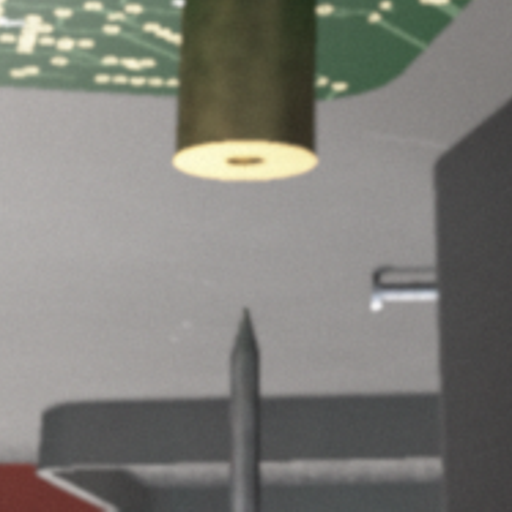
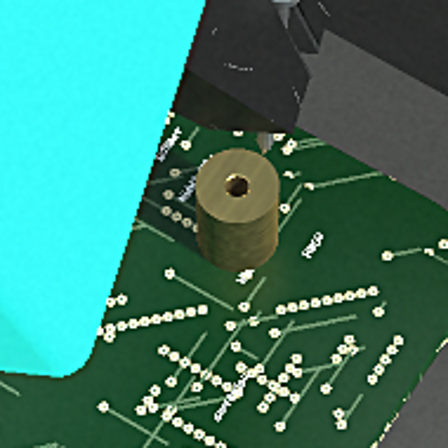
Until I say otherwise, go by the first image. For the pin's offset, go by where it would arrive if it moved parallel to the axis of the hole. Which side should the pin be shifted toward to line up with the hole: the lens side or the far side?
the lens side
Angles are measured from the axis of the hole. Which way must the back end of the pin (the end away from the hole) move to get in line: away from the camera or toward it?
Toward it
